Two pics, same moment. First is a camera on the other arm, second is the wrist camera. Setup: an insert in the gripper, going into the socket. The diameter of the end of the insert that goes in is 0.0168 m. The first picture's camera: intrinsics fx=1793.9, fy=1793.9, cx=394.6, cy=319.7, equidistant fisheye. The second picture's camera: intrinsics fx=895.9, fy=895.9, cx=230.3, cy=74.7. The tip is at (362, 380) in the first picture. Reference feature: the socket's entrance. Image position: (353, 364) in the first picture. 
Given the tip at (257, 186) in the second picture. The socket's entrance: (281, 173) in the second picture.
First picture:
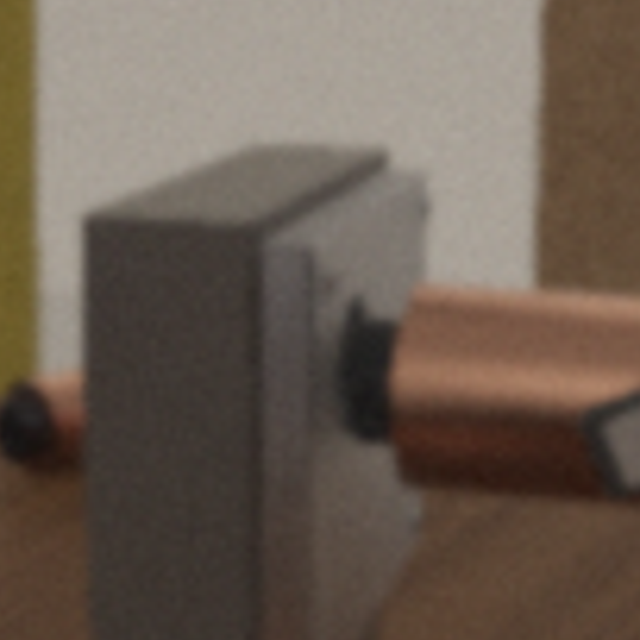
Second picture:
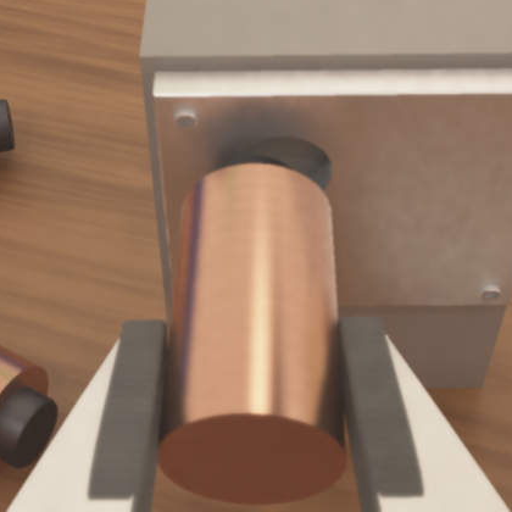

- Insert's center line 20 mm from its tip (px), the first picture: (511, 392)
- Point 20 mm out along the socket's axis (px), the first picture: (499, 374)
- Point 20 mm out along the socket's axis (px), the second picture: (286, 258)
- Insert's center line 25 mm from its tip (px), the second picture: (254, 297)
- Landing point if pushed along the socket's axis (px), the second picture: (256, 176)
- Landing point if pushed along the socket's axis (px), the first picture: (345, 379)
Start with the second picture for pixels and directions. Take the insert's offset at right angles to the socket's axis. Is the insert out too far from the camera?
Yes
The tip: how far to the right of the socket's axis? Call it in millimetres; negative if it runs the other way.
-4.7
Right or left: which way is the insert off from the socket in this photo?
It's off to the left.
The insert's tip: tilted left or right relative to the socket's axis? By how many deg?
2° right
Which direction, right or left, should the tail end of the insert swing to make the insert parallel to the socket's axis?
Right
